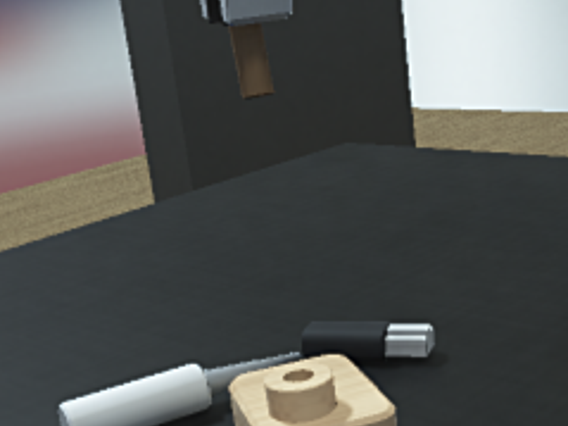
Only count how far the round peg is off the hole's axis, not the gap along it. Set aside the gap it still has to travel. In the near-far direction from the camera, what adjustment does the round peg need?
Move it farther from the camera.
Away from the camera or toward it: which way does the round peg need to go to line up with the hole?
away
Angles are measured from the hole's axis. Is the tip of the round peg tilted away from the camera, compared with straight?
No
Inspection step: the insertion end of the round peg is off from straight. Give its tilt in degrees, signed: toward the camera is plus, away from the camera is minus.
12°
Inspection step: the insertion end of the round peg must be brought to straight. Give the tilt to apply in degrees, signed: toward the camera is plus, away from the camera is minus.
-12°
